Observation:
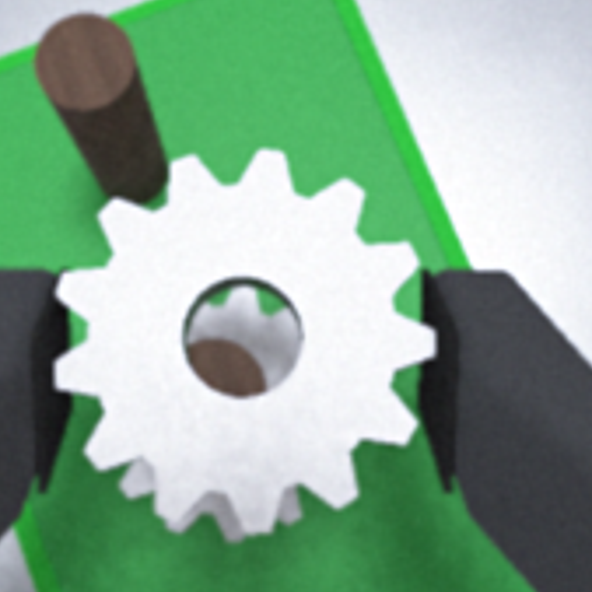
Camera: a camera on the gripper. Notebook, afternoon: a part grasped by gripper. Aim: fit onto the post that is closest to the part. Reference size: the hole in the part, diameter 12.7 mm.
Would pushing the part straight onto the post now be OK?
Not yet. Shift the part 3.6 mm left and 4.7 mm down in the image. Then guide it straight on.
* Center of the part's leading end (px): [244, 344]
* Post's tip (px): [213, 391]
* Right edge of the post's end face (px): [267, 391]
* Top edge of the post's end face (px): [214, 337]
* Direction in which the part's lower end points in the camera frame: [0.02, 0.20, 0.98]

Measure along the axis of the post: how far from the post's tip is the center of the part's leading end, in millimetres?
Hard to tell from nearly end-on: probably 0 to 12 mm. A look from the side would help.
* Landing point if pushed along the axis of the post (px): [245, 350]
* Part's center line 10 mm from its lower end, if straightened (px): [243, 336]
